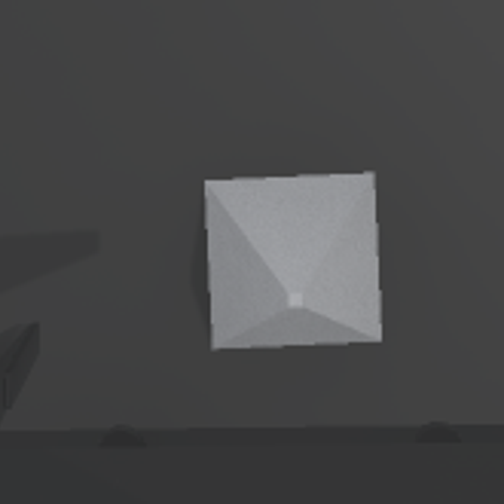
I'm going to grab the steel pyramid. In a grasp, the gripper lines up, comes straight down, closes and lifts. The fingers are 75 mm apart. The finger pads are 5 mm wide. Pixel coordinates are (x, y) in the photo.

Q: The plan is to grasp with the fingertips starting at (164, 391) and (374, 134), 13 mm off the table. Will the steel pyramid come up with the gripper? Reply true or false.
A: false
